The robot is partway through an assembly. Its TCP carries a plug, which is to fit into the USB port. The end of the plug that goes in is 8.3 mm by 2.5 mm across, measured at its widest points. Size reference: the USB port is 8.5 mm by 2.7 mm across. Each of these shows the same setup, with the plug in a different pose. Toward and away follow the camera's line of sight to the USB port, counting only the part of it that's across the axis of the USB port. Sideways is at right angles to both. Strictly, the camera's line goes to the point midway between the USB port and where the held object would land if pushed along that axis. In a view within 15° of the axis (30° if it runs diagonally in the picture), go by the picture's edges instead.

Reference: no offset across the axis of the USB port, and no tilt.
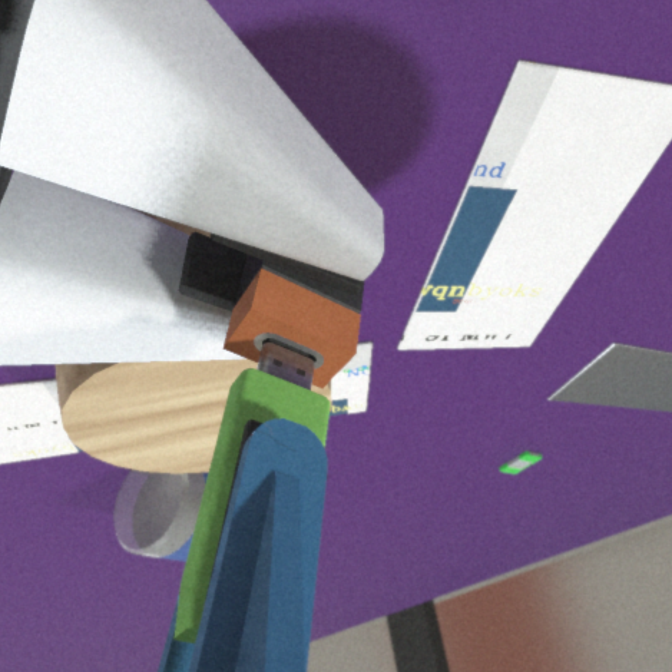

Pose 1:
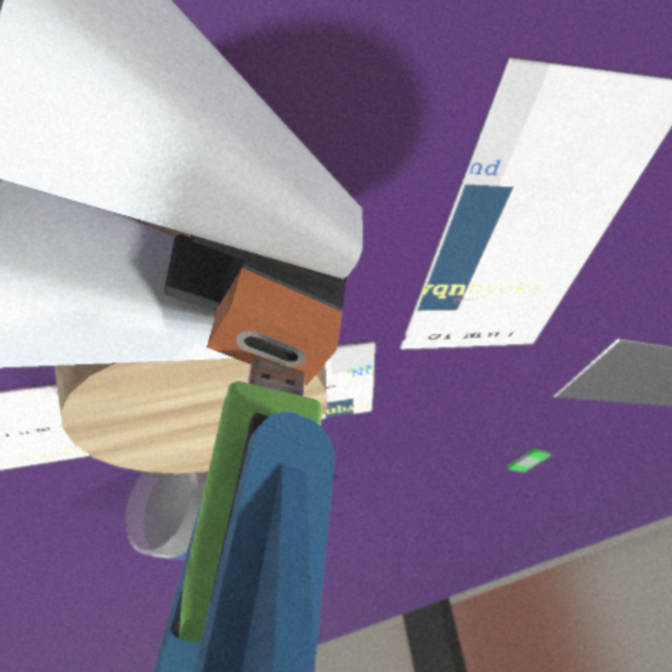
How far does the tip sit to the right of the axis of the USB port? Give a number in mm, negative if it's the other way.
1.6
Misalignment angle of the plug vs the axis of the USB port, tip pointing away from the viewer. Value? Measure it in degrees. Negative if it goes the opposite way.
8
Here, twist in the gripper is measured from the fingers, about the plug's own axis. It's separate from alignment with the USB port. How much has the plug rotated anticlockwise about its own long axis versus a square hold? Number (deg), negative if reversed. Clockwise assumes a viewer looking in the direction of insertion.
12
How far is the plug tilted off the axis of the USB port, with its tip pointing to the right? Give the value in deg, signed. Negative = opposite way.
-2
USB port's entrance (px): [271, 349]
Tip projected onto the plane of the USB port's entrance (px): [280, 357]
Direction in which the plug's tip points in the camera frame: [-0.08, -0.72, 0.69]
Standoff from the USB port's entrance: 2.3 mm

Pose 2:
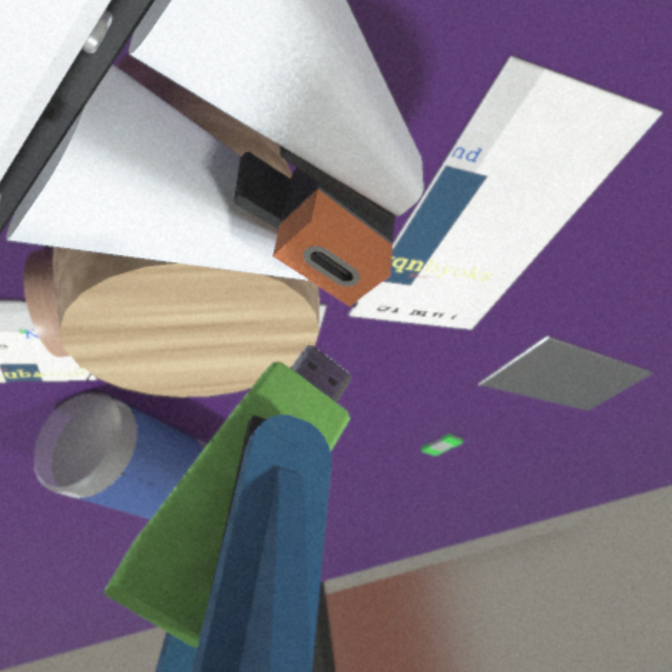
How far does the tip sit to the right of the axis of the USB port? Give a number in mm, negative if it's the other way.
1.8
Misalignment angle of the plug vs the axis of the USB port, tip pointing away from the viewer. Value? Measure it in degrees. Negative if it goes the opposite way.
1
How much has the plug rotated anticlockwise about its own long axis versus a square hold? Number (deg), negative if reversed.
-1
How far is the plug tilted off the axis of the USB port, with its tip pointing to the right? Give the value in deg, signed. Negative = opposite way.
20
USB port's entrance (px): [332, 266]
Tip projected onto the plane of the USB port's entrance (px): [343, 262]
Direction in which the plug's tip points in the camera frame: [0.33, -0.68, 0.65]
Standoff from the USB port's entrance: 21.7 mm

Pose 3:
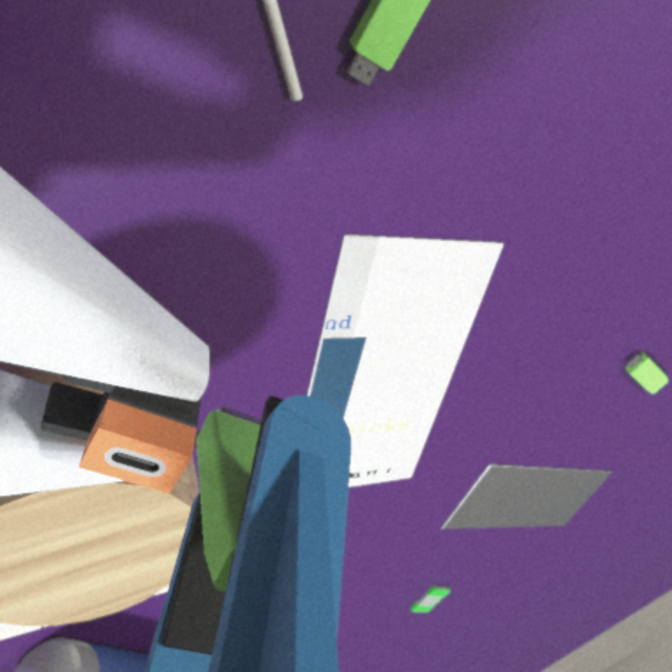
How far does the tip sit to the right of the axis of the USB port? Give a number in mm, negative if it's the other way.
15.5
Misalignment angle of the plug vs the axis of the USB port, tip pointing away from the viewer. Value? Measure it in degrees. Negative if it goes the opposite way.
18
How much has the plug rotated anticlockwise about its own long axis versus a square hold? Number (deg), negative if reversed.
0
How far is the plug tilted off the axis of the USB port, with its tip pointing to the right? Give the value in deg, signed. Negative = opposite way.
-5
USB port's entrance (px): [135, 462]
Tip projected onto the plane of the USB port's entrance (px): [245, 376]
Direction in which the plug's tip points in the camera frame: [-0.36, -0.37, 0.86]
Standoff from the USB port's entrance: 11.2 mm

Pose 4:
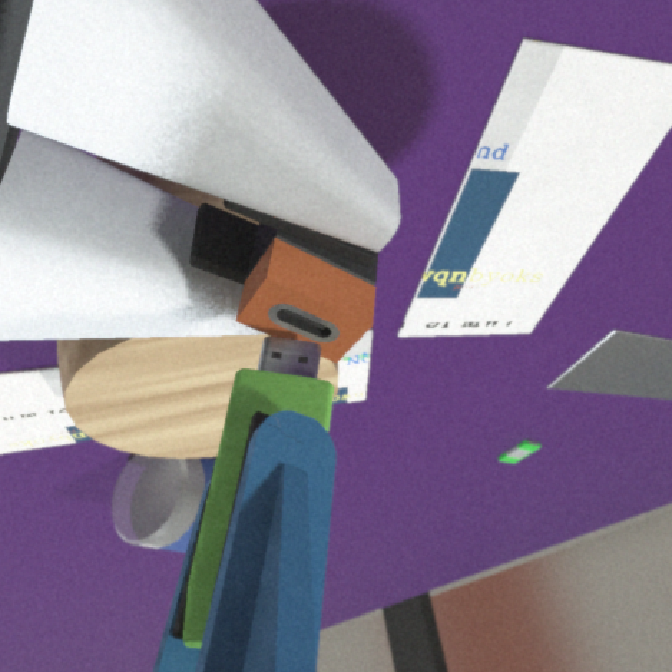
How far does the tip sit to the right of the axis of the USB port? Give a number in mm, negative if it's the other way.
-1.2
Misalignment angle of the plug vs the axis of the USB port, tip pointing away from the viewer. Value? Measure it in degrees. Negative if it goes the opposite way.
-6
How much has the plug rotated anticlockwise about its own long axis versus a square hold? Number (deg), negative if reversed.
22
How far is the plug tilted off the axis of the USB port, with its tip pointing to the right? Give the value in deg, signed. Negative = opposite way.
0
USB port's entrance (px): [304, 323]
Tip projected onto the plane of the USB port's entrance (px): [295, 330]
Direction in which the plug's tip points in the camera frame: [0.02, -0.86, 0.51]
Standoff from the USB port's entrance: 2.4 mm

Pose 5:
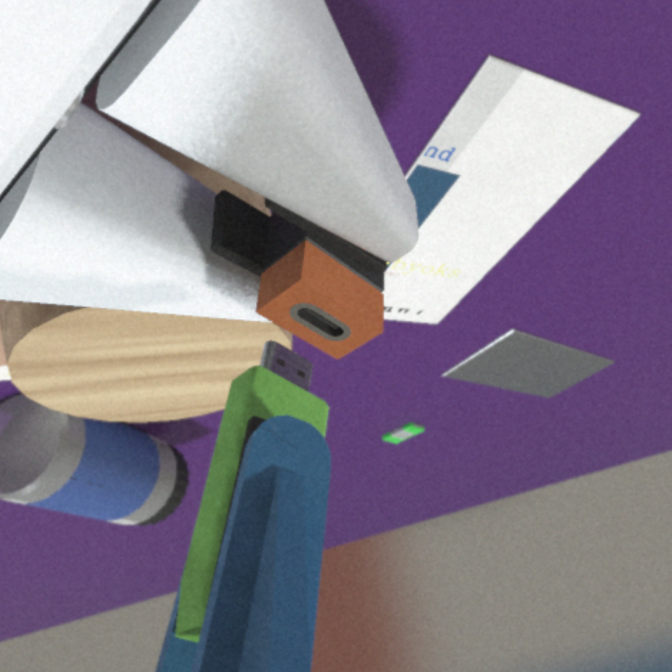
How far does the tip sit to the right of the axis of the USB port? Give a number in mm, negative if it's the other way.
-4.2
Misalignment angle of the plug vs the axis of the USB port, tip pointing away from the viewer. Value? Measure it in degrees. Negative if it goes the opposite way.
2
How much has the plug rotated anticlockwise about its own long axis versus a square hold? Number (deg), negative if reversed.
-12
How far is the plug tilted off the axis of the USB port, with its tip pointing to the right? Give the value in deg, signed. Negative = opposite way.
3
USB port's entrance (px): [320, 322]
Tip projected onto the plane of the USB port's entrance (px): [293, 318]
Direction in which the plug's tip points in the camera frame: [0.00, -0.80, 0.60]
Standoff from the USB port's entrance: 6.9 mm

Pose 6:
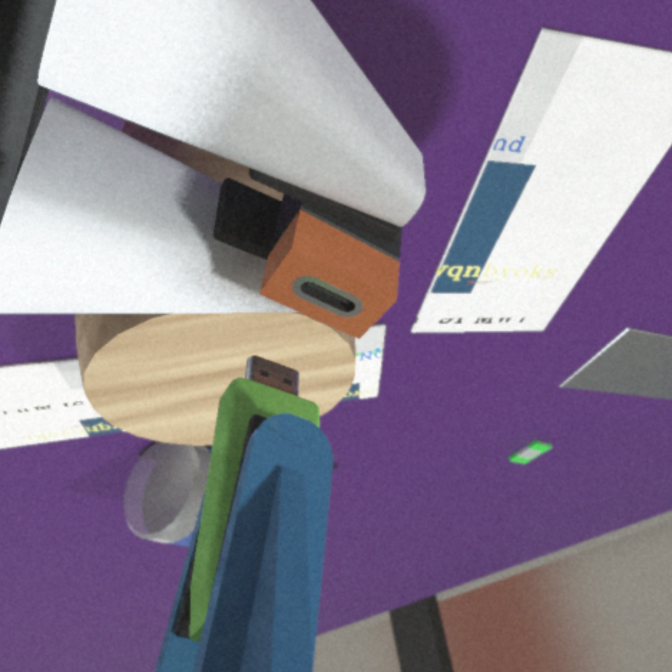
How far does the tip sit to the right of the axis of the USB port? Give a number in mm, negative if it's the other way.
-5.9
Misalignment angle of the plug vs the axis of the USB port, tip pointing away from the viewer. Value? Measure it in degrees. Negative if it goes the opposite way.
7
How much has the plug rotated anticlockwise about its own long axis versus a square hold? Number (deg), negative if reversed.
0
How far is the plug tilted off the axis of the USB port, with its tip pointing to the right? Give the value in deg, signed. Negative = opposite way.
-5
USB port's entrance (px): [328, 297]
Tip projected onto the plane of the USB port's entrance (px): [278, 341]
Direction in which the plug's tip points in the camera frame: [-0.12, -0.74, 0.67]
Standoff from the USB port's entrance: 5.0 mm

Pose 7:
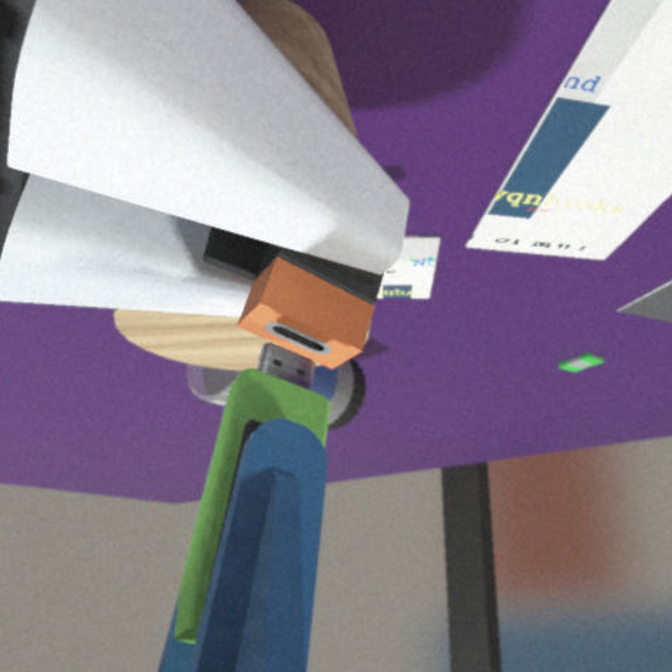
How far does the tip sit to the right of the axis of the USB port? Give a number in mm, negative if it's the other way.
-0.6
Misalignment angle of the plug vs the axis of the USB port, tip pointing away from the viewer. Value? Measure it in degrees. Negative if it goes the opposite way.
16
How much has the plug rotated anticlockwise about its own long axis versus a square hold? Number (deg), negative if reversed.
0
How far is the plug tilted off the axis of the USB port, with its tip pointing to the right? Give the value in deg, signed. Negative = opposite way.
-6
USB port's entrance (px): [299, 338]
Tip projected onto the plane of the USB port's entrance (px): [296, 333]
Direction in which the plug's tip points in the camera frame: [0.00, -0.80, 0.60]
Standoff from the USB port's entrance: 3.6 mm
